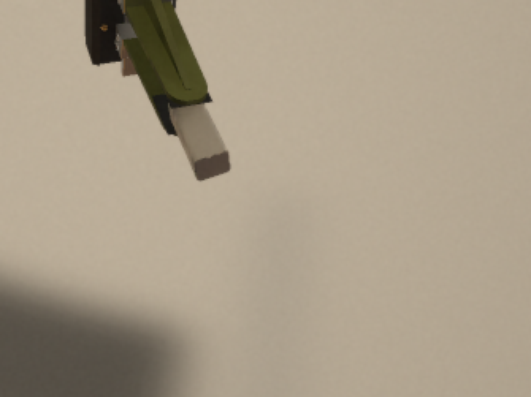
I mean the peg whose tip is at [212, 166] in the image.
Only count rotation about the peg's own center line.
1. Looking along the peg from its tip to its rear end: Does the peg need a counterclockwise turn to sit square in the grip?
no
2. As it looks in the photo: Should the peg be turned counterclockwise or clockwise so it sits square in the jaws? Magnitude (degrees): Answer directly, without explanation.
clockwise, 13°
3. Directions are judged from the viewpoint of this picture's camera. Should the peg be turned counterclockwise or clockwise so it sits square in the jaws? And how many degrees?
clockwise, 13°
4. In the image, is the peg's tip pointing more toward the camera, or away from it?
toward
